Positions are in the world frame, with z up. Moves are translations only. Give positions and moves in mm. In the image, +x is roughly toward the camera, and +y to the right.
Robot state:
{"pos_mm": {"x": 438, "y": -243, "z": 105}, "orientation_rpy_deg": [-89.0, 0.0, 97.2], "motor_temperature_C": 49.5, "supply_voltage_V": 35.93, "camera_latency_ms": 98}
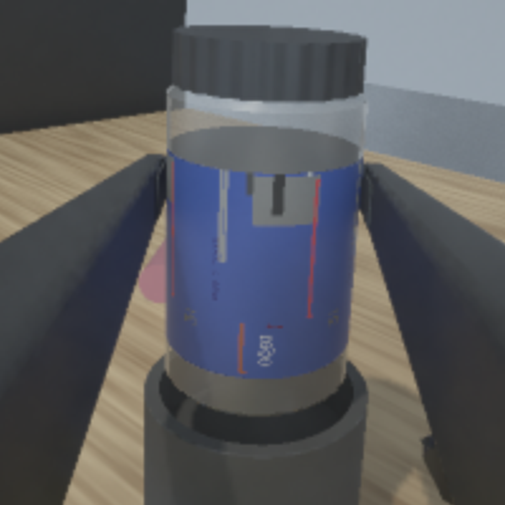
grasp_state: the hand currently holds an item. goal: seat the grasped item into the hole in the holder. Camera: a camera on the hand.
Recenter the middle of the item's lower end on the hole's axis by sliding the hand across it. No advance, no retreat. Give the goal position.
{"x": 435, "y": -243, "z": 105}

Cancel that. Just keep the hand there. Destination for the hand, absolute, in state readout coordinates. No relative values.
{"x": 438, "y": -243, "z": 105}
